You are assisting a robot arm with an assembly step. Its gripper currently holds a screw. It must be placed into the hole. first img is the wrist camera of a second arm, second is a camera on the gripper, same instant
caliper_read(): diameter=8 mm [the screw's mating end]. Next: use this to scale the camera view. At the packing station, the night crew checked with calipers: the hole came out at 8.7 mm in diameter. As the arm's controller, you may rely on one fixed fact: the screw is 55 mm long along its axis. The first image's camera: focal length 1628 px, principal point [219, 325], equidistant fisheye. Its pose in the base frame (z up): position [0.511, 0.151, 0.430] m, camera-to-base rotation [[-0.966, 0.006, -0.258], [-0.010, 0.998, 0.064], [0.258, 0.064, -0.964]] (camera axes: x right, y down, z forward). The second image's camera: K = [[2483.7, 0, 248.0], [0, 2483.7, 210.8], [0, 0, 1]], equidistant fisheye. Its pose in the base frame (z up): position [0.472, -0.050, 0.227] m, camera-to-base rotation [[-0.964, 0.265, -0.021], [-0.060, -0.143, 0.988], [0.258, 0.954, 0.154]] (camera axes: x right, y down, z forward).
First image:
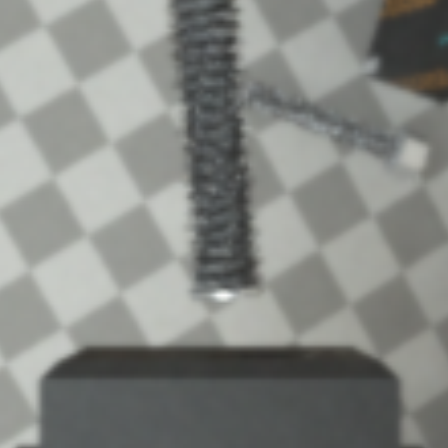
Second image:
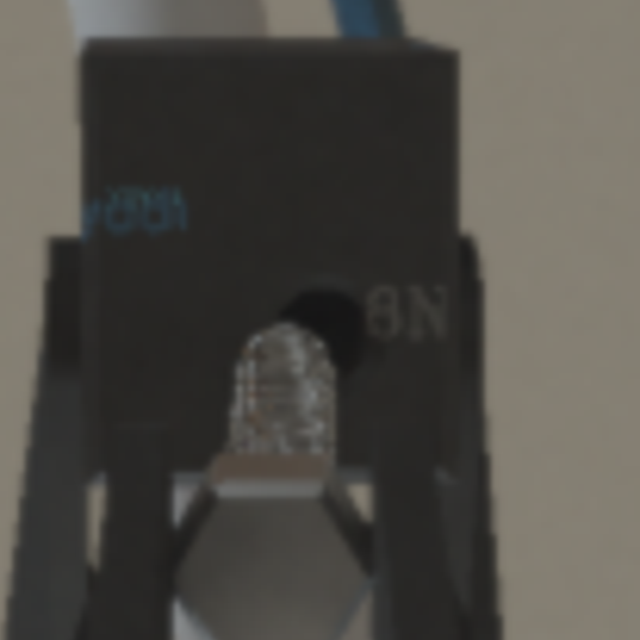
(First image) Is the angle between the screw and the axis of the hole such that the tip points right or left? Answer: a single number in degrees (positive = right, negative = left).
5
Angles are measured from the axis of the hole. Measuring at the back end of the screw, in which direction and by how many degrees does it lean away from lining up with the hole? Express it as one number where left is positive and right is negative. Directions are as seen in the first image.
+5°
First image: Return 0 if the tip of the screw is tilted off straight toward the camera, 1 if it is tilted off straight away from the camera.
1
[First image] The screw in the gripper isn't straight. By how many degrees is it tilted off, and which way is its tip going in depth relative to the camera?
5°, tip away from the camera
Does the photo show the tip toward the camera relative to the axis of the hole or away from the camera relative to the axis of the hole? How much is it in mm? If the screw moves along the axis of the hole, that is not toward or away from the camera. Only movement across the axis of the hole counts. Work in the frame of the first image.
Toward, 1.8 mm
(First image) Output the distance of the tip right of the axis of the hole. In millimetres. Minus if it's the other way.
-3.7
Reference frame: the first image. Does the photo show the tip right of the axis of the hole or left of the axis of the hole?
Left
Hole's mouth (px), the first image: [264, 355]
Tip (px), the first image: [227, 295]
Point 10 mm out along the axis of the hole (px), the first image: [264, 255]
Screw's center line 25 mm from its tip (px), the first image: [206, 45]
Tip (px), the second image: [285, 369]
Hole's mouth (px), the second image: [323, 338]
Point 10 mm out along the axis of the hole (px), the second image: [332, 356]
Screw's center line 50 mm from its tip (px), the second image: [271, 555]
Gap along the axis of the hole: 6.0 mm
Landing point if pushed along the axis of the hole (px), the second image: [281, 358]
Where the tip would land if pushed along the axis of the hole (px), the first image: [227, 355]
